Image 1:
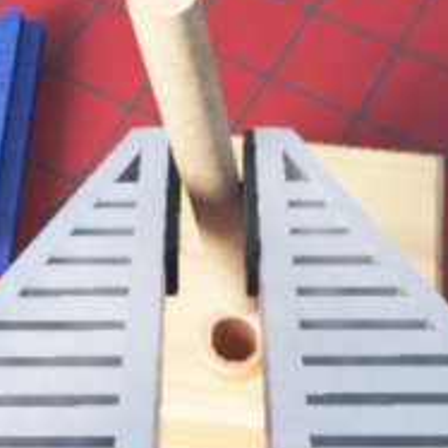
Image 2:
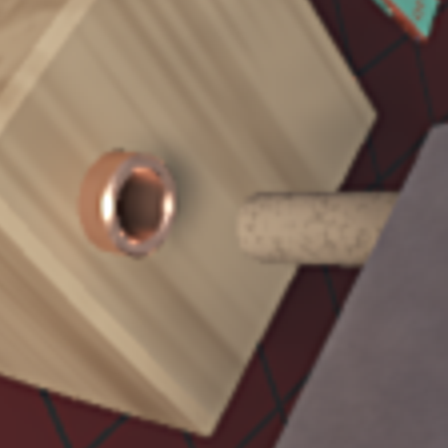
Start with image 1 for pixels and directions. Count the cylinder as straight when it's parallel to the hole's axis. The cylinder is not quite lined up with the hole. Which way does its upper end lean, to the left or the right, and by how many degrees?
To the left, 8°

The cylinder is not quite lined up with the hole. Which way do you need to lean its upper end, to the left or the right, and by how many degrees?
To the right, 8°

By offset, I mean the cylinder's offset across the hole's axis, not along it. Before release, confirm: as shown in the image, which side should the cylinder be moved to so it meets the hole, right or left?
Left

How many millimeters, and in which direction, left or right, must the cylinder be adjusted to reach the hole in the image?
0.9 mm, left

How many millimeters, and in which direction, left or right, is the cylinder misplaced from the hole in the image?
0.9 mm, right
